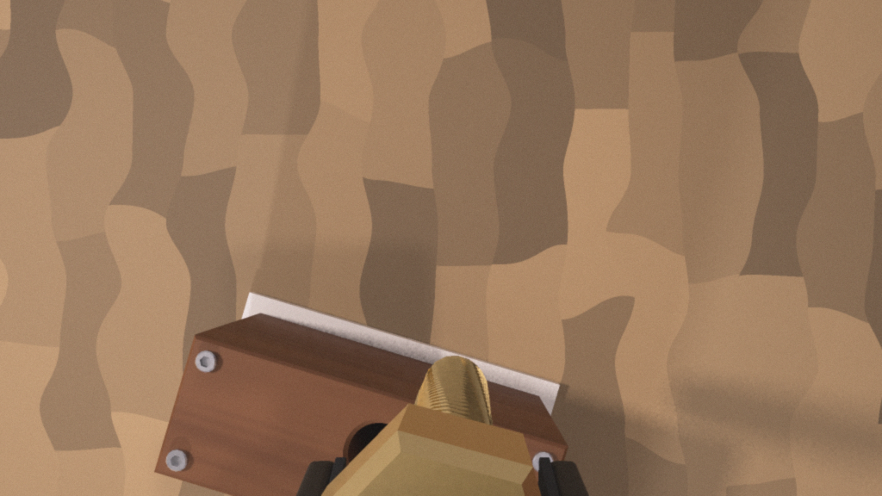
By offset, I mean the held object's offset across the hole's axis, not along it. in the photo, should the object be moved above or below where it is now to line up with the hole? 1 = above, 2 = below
2

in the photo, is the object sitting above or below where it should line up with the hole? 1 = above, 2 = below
1

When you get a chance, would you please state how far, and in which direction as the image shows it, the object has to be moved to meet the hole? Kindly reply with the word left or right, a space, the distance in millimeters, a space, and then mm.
left 20.2 mm

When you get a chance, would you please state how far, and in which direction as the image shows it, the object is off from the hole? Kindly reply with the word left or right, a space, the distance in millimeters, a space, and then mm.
right 20.2 mm

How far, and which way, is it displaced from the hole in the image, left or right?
20.2 mm right
